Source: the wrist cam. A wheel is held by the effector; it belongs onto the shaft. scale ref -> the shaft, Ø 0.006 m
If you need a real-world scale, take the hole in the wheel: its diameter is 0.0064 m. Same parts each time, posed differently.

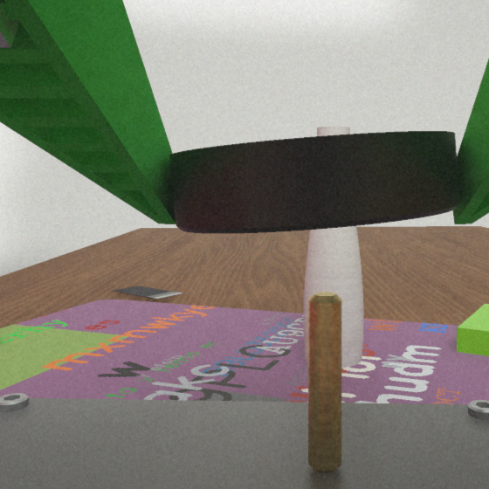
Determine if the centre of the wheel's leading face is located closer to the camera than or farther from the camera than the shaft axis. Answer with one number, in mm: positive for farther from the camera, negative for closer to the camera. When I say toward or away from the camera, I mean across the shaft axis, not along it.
4.0
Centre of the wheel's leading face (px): x=317, y=216
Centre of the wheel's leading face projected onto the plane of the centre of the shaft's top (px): x=317, y=289
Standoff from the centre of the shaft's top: 13.5 mm

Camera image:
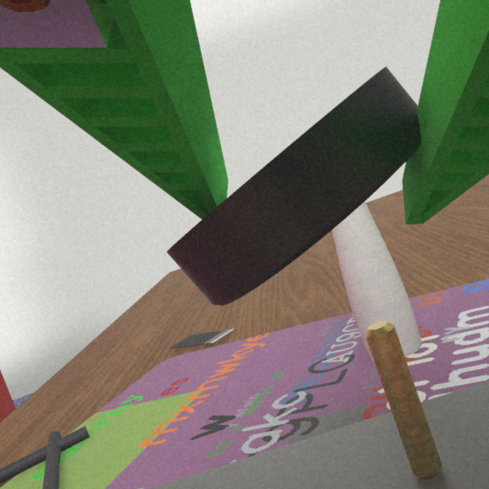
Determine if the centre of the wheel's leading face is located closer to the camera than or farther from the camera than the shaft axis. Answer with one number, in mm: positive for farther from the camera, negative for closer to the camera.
-4.4
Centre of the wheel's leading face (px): x=322, y=213
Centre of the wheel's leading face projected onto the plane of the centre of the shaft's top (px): x=365, y=337
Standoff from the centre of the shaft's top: 24.5 mm

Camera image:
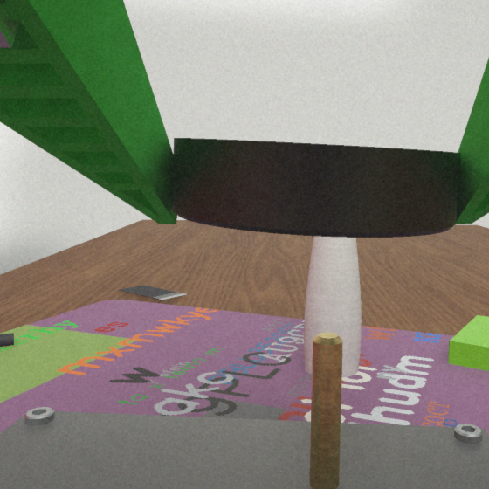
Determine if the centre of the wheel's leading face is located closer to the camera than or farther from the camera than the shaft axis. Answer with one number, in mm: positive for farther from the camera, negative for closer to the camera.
-7.2
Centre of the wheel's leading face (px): x=313, y=216
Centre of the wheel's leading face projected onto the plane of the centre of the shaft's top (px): x=310, y=346
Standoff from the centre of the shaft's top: 24.1 mm

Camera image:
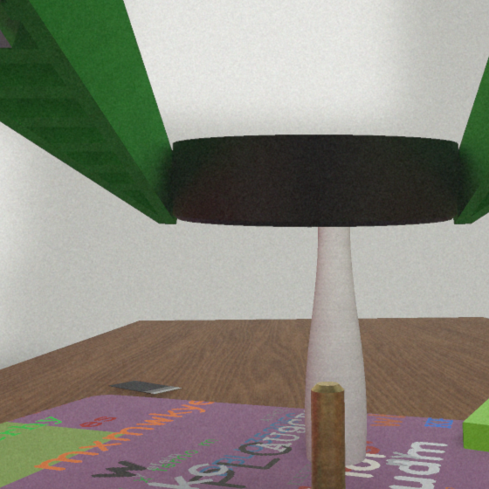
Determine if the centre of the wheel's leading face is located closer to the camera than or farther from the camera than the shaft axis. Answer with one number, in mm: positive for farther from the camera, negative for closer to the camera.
-1.1
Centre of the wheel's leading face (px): x=315, y=216
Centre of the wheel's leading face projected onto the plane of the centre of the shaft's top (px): x=316, y=384
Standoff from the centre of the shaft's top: 29.9 mm

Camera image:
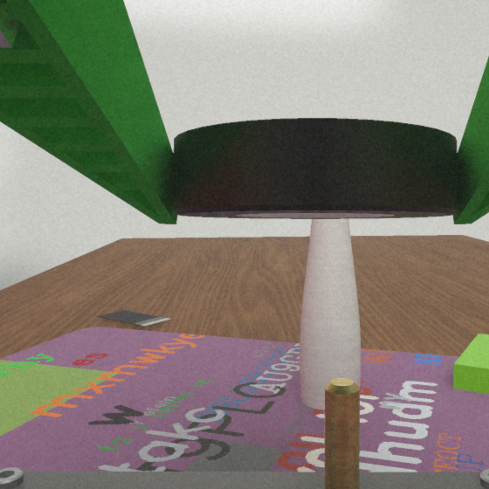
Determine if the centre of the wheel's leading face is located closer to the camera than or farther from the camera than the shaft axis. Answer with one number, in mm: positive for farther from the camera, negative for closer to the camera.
7.8
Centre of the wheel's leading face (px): x=315, y=215
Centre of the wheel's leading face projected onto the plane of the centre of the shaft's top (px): x=315, y=366
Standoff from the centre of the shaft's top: 28.0 mm
